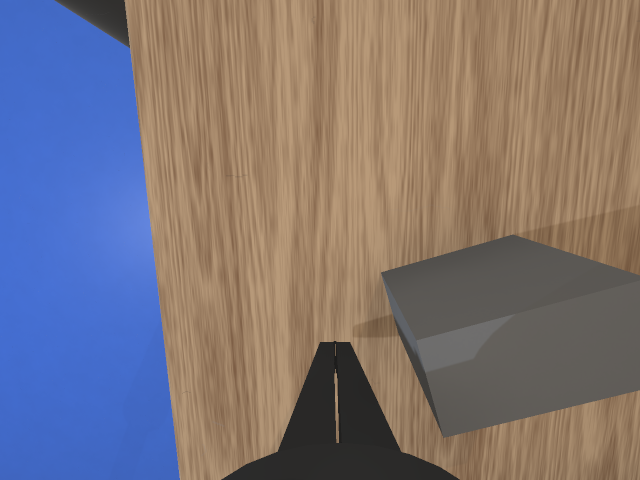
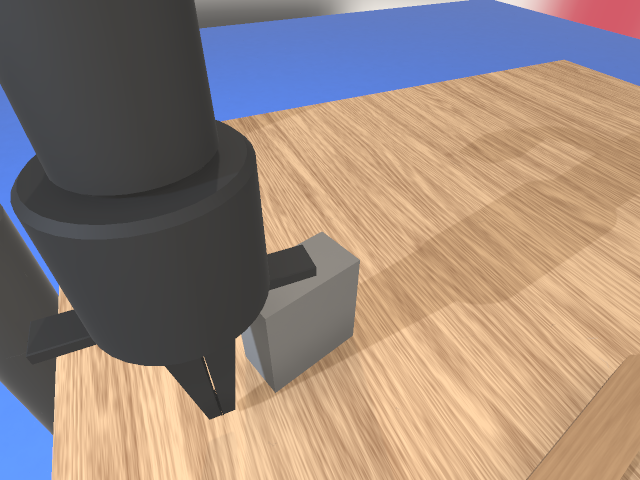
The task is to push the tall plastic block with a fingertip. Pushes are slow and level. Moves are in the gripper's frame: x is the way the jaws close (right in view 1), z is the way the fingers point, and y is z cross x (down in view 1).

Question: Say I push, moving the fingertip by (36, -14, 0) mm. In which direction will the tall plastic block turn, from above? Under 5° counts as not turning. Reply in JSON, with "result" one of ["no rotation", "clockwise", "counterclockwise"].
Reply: {"result": "no rotation"}
